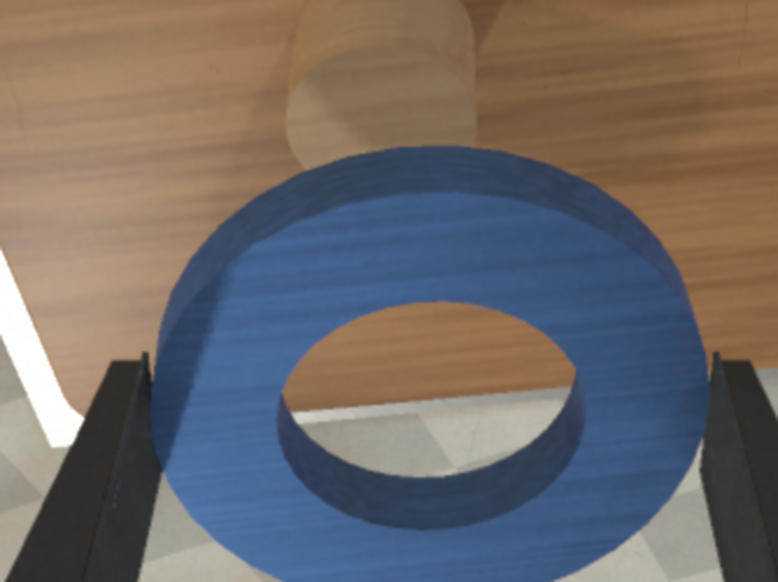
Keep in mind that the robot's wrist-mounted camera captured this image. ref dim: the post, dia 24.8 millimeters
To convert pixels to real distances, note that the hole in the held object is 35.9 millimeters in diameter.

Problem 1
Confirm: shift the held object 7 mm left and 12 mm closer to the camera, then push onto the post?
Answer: No. Swing the held object's back end 3° left and 4° farther from the camera, pivoting on its leading end. Then make that move, and guide it straight on.
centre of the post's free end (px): [381, 127]
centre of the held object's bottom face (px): [428, 370]
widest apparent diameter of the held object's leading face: 538 px
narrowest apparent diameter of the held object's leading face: 407 px
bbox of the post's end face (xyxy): [285, 46, 476, 201]
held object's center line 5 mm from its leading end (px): [430, 398]
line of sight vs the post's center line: 36°
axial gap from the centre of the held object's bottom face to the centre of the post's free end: 32 mm
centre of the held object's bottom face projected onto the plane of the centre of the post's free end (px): [429, 203]
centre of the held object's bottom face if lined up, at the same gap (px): [373, 292]
